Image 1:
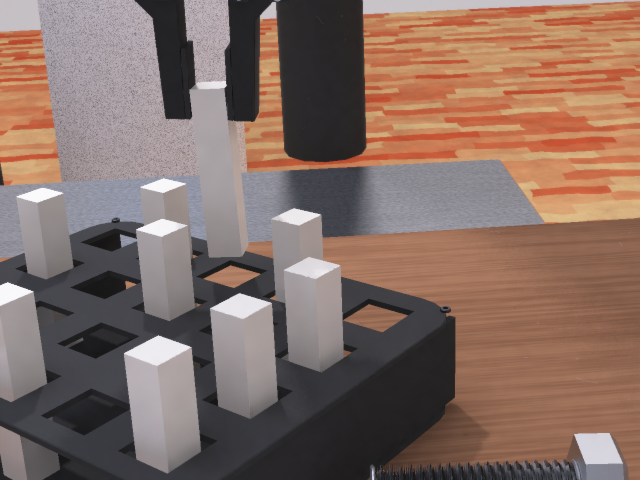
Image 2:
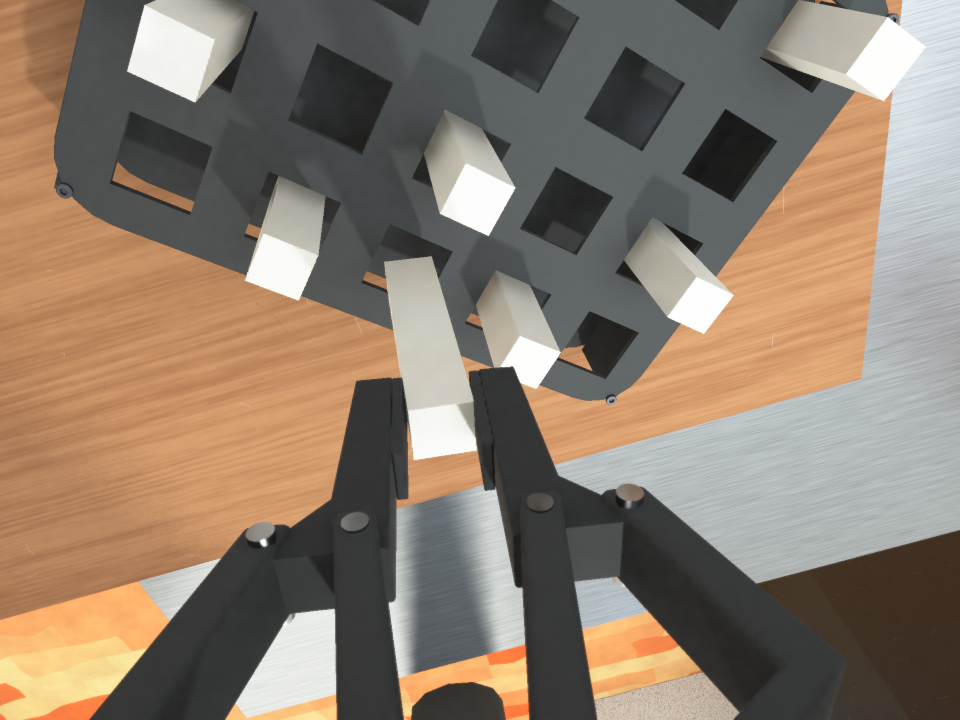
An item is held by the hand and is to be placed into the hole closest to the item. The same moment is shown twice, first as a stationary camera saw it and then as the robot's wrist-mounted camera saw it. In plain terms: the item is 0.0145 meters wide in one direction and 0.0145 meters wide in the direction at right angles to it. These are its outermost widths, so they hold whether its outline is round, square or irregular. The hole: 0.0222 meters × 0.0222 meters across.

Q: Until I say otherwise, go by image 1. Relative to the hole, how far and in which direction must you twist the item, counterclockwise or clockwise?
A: Twist it 30.6° clockwise.

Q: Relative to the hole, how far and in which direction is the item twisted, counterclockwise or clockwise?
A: It's twisted 30.6° counterclockwise.

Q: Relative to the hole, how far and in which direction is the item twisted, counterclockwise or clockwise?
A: It's twisted 30.6° counterclockwise.

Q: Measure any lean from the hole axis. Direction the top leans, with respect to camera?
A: Away from the camera.

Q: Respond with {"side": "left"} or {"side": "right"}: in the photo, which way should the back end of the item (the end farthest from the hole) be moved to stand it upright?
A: {"side": "right"}

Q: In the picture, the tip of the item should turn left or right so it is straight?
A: left

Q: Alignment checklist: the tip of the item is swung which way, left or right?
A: right

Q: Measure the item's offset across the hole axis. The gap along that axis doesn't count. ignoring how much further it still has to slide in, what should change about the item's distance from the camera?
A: make it farther

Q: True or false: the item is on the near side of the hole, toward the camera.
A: True

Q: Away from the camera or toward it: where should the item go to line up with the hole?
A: Away from it
